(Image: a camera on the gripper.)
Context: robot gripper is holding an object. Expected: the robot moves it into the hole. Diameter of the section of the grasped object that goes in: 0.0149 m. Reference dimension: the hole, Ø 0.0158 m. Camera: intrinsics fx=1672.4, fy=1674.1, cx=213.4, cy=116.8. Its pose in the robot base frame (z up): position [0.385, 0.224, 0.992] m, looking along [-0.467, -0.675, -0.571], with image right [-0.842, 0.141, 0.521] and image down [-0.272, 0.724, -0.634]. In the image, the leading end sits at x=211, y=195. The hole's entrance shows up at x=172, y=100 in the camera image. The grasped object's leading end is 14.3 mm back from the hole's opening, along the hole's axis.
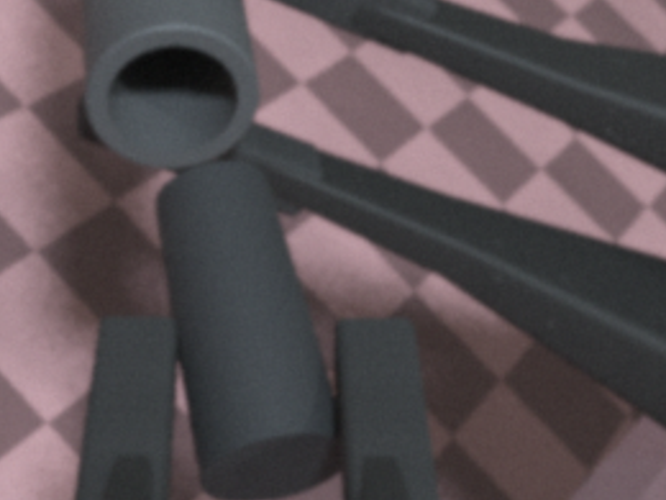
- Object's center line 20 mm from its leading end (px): x=247, y=348
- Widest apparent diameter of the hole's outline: 131 px
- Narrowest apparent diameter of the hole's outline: 107 px
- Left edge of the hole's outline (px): x=107, y=108
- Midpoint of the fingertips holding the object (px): x=255, y=346
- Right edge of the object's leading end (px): x=267, y=184
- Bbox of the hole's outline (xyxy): [107, 45, 238, 153]
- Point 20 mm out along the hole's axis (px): x=183, y=204
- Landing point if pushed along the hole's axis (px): x=202, y=122
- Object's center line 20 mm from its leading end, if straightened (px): x=226, y=313

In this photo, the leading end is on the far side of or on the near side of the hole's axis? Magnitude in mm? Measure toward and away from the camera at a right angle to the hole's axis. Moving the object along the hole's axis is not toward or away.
3.7 mm to the far side

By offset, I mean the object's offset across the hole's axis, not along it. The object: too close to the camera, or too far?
Too far

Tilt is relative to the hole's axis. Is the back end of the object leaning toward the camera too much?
No

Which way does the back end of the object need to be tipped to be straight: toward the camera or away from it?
The back end needs to be tipped toward the camera.

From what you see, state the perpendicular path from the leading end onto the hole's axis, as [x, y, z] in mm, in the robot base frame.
[4.7, -0.9, 1.1]

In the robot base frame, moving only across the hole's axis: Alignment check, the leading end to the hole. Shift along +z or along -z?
+z

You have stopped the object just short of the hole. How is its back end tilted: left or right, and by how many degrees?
Right, 5°

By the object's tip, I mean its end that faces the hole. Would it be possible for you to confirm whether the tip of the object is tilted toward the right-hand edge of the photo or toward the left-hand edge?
It is tilted toward the left-hand edge.

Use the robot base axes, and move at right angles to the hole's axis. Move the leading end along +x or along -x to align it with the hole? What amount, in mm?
4.7 mm +x

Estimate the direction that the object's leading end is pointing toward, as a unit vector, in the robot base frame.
[0.11, -0.99, 0.07]
